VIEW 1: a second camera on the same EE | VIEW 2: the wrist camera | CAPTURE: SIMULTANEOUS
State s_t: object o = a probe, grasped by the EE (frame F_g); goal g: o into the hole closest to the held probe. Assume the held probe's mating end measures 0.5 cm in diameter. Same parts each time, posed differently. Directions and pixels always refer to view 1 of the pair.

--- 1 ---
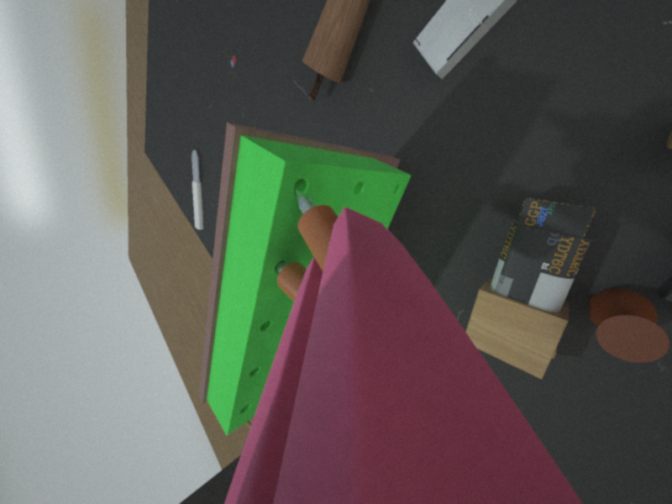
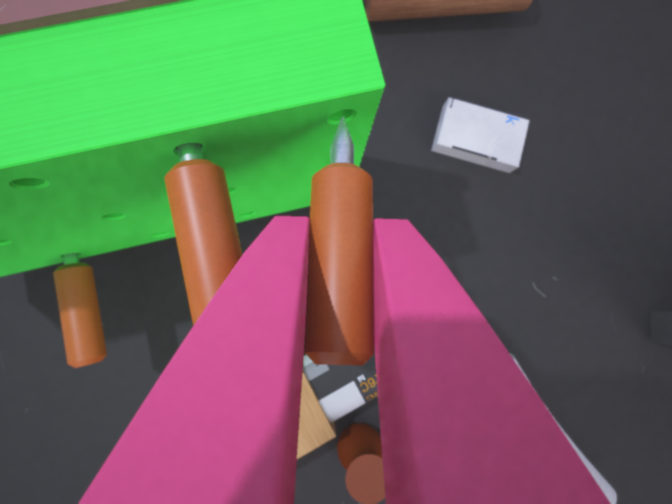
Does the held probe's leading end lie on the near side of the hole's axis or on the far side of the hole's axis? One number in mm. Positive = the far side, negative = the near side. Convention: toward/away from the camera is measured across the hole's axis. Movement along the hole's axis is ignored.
-2.7
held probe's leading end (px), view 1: (297, 189)

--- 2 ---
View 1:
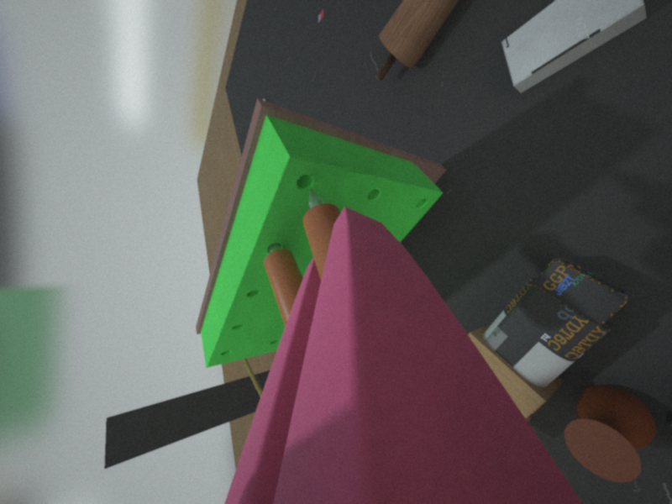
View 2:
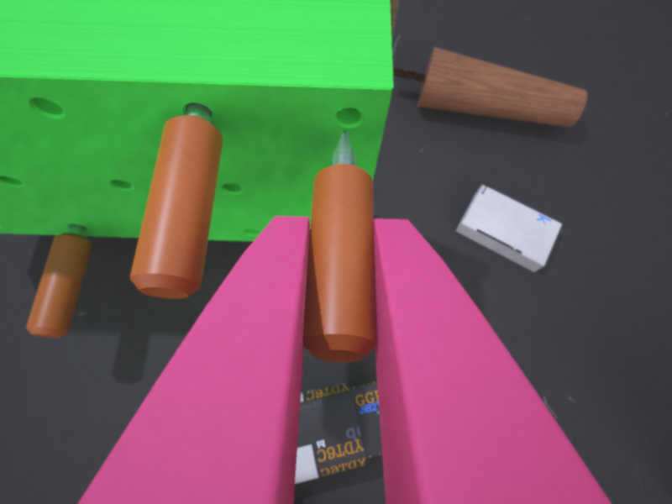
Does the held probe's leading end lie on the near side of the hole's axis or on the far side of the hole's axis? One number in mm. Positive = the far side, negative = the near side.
+2.1
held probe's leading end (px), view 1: (311, 189)

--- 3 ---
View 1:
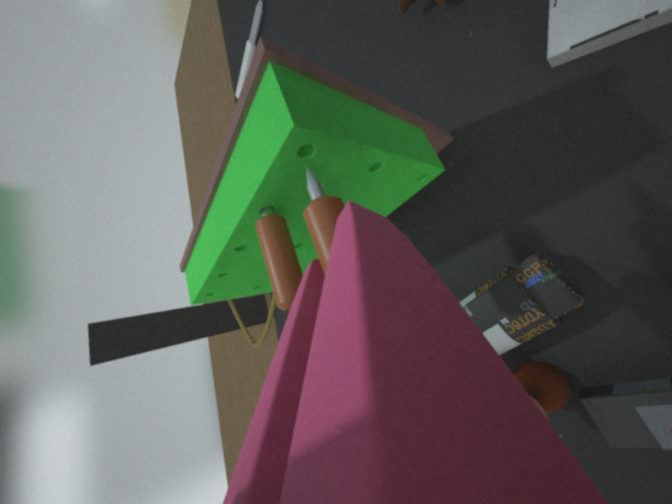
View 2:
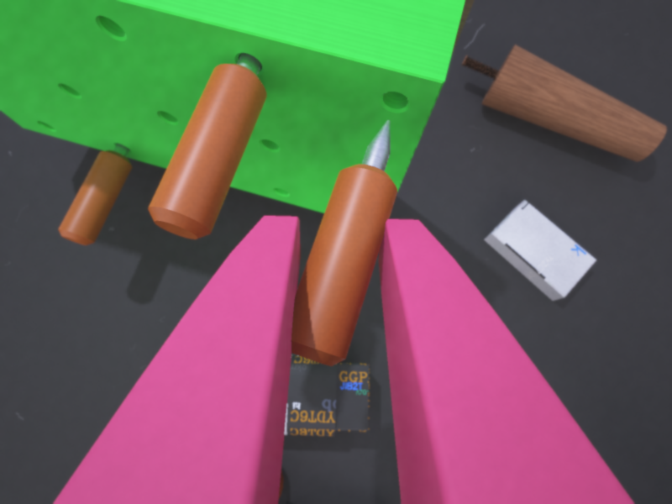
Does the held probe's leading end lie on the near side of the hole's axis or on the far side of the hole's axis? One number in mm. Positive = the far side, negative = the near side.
-1.4
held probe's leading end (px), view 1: (307, 167)
